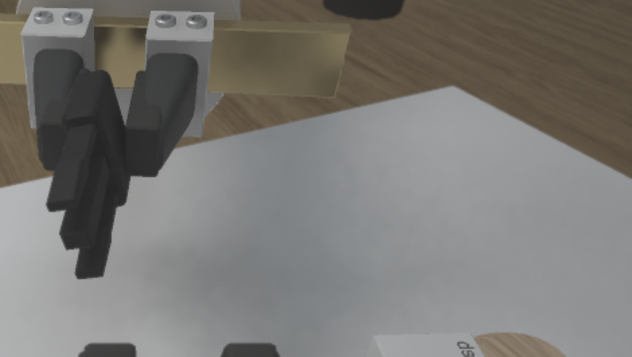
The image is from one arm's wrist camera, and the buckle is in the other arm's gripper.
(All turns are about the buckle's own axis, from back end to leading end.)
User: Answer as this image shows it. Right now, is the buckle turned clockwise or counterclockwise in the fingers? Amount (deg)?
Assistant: Counterclockwise, 15.1 degrees

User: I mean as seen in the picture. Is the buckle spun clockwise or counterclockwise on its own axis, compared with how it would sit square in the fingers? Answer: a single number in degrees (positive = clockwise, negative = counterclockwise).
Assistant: -15.1

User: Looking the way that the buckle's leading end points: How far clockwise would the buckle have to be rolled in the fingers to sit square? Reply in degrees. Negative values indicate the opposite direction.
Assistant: -15.1

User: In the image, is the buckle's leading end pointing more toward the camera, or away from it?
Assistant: Toward
